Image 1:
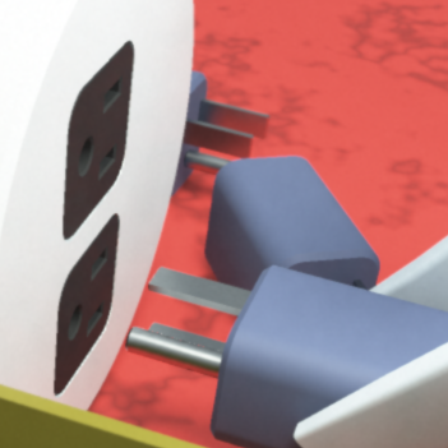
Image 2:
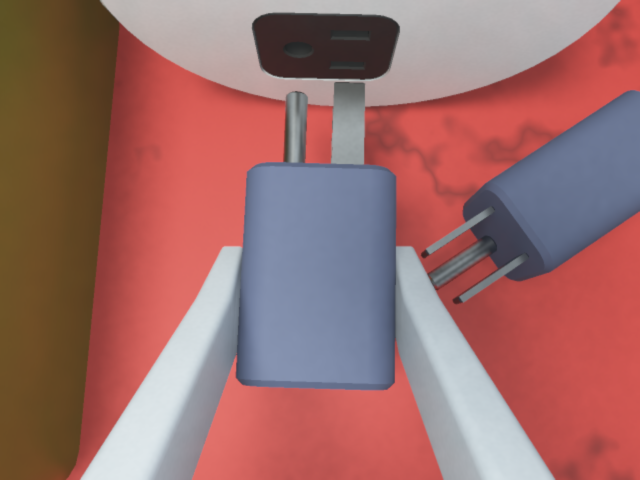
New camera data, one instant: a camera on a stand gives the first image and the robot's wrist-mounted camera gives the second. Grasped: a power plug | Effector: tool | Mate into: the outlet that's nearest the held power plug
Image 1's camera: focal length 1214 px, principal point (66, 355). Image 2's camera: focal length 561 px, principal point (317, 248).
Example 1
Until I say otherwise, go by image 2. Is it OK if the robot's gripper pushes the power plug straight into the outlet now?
Yes. It's lined up and straight, so push it straight in.

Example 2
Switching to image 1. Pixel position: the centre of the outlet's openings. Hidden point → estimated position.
(87, 305)

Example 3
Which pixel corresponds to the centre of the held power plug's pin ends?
(140, 320)

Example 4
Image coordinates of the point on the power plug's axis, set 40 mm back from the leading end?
(356, 383)

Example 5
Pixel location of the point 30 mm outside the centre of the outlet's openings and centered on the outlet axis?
(243, 349)

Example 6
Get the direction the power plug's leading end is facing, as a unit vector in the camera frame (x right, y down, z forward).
[-0.92, -0.28, 0.28]

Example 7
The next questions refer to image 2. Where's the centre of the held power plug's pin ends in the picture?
(324, 95)

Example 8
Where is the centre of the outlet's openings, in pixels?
(325, 50)

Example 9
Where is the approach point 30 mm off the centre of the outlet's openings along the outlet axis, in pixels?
(322, 183)

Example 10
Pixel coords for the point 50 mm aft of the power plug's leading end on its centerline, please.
(316, 330)

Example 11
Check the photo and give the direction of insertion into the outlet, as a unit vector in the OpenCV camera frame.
[0.03, -0.99, 0.17]

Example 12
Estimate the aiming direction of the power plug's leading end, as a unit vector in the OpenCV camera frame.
[0.03, -0.99, 0.16]

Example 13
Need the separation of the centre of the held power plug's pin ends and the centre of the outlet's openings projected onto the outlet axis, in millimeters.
10.4 mm

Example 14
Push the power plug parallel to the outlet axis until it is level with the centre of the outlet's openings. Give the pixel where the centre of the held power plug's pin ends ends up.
(325, 51)

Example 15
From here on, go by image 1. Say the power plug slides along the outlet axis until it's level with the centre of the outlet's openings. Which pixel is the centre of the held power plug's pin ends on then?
(87, 306)

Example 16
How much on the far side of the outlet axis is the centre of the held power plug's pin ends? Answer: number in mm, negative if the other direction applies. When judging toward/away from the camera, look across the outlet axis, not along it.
0.1
